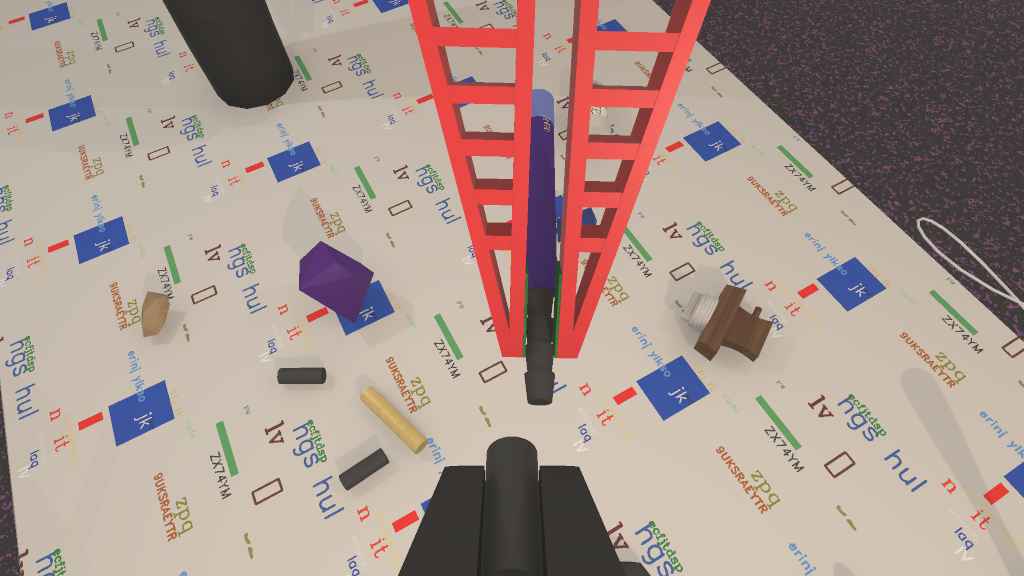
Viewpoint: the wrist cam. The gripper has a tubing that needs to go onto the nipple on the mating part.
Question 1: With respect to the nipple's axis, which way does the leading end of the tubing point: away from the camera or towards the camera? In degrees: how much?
31° away
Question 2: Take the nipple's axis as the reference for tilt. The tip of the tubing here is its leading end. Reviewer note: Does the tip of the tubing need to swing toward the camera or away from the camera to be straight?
The tip needs to swing 31° toward the camera.
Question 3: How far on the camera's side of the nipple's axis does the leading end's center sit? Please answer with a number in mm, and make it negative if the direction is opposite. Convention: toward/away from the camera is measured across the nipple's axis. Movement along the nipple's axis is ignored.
-4.2
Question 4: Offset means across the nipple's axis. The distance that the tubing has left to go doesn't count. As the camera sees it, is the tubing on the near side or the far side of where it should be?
the far side
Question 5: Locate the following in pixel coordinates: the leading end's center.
(512, 453)
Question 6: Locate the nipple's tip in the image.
(539, 402)
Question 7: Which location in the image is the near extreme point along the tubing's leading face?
(511, 435)
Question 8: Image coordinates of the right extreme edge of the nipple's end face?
(552, 402)
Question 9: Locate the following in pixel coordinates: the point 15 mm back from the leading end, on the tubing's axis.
(512, 514)
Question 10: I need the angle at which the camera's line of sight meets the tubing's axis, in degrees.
48
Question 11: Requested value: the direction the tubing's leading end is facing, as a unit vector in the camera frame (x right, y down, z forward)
[0.00, -0.52, 0.85]
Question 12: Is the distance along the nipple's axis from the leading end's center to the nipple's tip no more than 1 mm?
no
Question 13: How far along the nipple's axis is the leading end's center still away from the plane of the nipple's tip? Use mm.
10.1 mm
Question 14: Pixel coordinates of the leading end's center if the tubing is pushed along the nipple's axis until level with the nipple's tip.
(512, 407)
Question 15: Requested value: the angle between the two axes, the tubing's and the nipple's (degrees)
31
